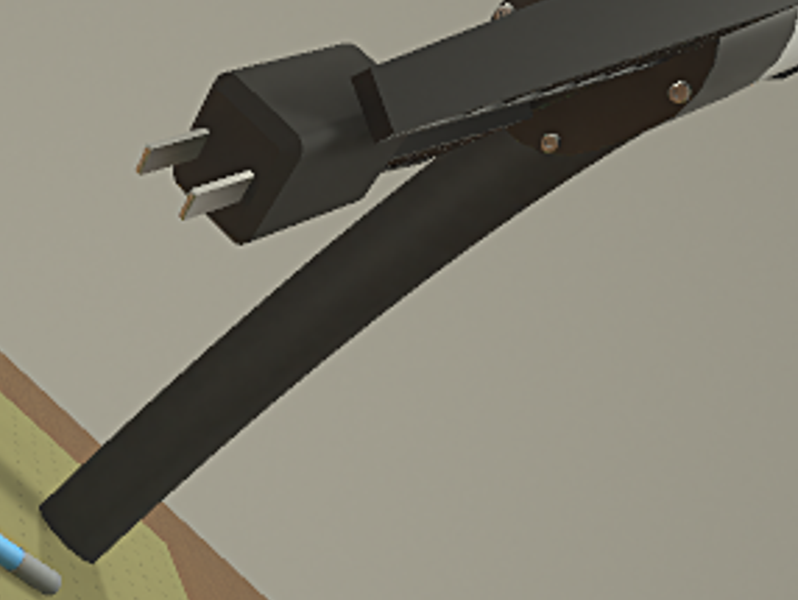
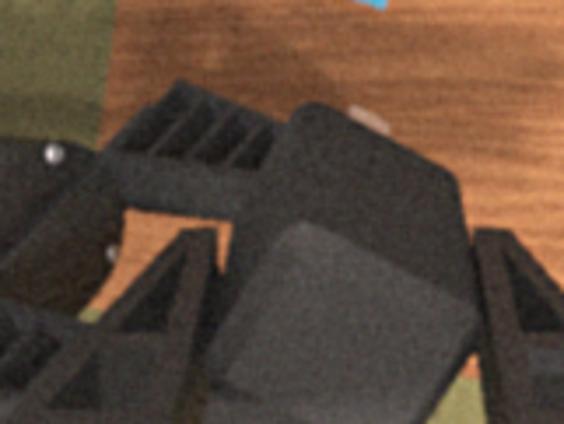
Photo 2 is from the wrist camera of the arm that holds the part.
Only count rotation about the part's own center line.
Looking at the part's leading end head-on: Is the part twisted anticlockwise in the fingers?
yes

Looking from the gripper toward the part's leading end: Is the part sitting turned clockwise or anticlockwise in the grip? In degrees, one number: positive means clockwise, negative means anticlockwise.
30

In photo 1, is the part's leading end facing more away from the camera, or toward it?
toward

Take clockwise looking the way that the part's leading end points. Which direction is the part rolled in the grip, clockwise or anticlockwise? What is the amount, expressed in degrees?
clockwise, 30°

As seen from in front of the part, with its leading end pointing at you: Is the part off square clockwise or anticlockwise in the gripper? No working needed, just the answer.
anticlockwise
